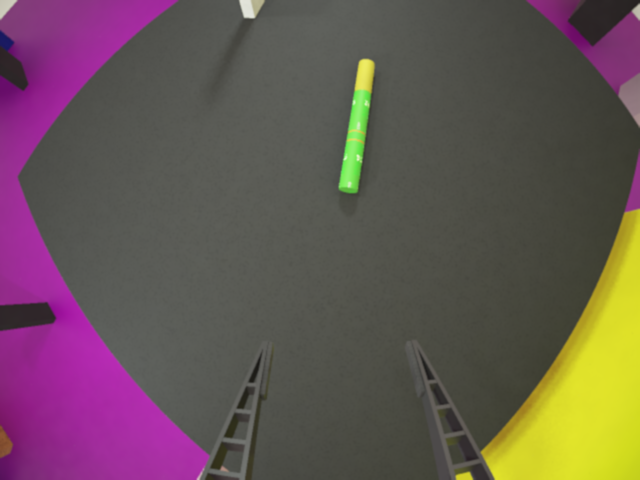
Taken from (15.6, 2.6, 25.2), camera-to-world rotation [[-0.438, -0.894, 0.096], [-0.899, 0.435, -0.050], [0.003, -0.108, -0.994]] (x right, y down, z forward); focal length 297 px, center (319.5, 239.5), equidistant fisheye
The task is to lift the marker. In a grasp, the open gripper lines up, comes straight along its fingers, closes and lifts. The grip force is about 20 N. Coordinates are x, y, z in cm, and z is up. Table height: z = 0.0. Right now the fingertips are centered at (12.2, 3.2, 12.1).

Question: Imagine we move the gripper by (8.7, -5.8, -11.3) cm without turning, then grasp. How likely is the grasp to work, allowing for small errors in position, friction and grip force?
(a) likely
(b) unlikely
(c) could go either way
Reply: c

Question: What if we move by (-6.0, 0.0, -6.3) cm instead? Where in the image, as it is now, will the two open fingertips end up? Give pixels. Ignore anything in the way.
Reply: (327, 396) and (412, 392)

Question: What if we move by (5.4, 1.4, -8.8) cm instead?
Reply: (243, 259) and (323, 260)
